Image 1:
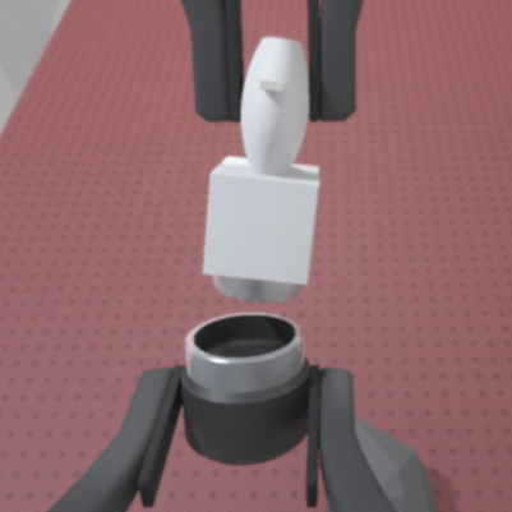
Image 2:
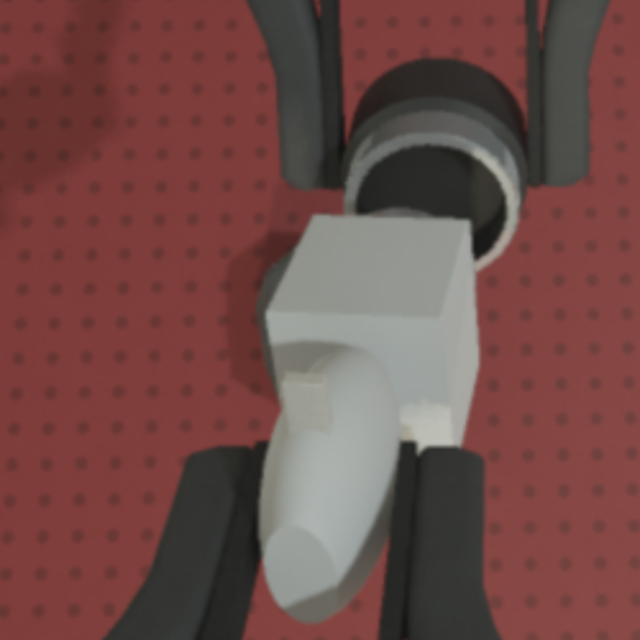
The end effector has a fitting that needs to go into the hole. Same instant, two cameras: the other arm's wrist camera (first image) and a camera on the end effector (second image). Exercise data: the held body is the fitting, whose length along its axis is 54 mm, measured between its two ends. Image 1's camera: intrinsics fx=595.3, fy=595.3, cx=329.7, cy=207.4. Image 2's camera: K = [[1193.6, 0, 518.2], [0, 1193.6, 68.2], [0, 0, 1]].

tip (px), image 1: (258, 286)
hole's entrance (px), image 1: (245, 334)
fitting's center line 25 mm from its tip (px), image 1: (268, 177)
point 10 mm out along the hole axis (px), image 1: (243, 292)
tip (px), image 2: (406, 265)
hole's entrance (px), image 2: (431, 210)
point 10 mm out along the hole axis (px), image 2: (427, 249)
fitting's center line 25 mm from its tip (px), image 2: (365, 385)
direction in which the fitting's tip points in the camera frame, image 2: [0.12, -0.44, 0.89]
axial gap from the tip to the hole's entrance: 11 mm
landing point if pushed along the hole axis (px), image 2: (411, 224)
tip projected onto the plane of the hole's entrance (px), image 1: (259, 329)
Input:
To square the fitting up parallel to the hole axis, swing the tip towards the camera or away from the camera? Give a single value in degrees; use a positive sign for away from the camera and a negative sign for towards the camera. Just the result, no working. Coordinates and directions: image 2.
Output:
+1.1
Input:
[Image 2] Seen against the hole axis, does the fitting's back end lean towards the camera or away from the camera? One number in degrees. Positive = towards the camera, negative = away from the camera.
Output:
-1.1
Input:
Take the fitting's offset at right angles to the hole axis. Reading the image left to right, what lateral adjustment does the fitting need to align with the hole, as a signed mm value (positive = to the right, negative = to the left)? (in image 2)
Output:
+3 mm
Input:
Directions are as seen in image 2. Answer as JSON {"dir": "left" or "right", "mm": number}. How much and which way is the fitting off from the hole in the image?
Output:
{"dir": "left", "mm": 3}
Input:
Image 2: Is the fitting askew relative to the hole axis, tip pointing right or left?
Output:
right
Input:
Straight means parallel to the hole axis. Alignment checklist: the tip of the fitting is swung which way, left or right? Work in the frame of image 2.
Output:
right
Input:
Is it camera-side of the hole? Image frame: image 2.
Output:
No.
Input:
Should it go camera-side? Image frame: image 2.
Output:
Yes.
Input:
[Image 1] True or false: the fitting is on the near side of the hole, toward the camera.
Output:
False
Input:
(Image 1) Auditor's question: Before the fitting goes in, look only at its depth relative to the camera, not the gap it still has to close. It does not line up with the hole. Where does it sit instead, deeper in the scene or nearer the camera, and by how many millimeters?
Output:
Deeper in the scene, 2 mm
